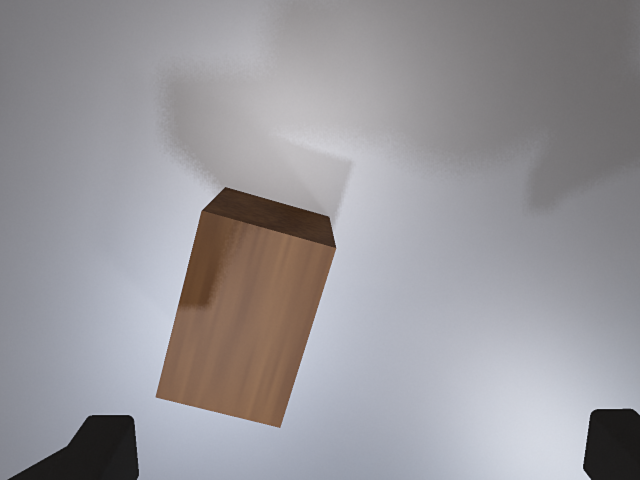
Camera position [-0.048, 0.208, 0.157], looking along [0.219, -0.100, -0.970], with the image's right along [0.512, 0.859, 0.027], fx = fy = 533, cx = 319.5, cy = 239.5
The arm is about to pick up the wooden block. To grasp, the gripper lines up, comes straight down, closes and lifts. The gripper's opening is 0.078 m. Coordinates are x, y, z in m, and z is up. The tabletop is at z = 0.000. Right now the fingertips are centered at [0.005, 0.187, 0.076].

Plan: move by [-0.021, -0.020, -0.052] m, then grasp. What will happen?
It's held firmly, and lifts cleanly.

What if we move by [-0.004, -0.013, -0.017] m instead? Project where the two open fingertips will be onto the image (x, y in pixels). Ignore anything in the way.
[97, 410] and [478, 406]

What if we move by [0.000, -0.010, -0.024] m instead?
[131, 401] and [488, 397]

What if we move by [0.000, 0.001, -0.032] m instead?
[184, 358] and [520, 355]

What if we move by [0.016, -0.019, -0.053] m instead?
[173, 401] and [451, 397]

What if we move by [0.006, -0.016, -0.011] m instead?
[105, 474] and [497, 468]

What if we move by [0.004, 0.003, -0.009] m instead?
[176, 425] and [584, 420]

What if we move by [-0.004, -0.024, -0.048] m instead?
[108, 364] and [404, 361]
